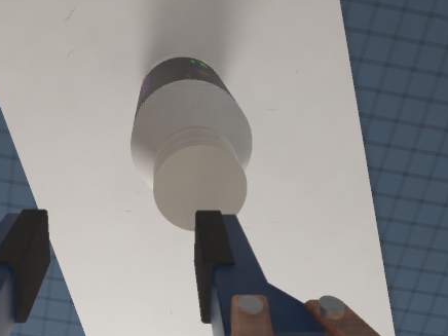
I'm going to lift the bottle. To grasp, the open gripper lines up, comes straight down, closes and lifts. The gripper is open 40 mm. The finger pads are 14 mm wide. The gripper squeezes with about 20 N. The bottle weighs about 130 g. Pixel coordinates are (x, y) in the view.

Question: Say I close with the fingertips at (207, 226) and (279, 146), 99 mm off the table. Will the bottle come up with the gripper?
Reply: No.
